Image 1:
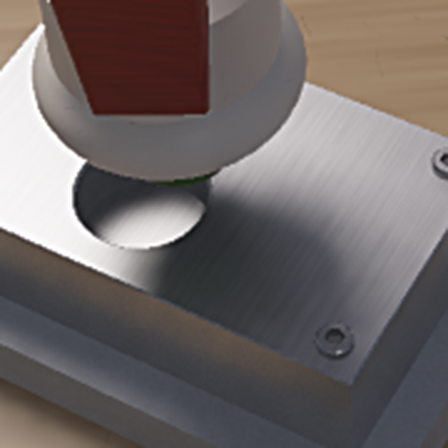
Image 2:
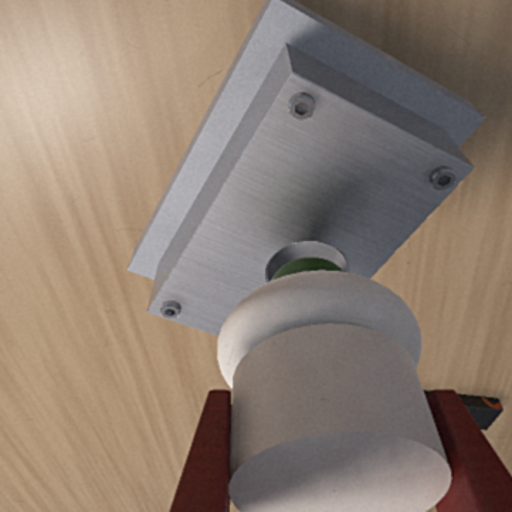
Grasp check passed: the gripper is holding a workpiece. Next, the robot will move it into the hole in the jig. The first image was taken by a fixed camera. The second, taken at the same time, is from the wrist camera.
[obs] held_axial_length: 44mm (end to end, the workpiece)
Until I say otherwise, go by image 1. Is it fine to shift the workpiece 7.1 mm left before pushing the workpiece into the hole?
Yes. It's already straight, so go ahead.
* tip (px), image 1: (179, 142)
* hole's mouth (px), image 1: (141, 191)
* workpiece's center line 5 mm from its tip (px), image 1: (176, 121)
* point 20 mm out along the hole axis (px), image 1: (129, 110)
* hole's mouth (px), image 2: (307, 273)
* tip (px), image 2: (308, 284)
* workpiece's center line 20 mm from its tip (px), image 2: (319, 357)
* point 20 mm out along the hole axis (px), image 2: (316, 334)
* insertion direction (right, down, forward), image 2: [-0.01, -0.53, 0.85]
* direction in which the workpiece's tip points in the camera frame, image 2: [-0.01, -0.54, 0.84]
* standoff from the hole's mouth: 10.7 mm
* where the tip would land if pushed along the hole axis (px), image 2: (304, 254)
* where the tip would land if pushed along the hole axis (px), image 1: (184, 184)
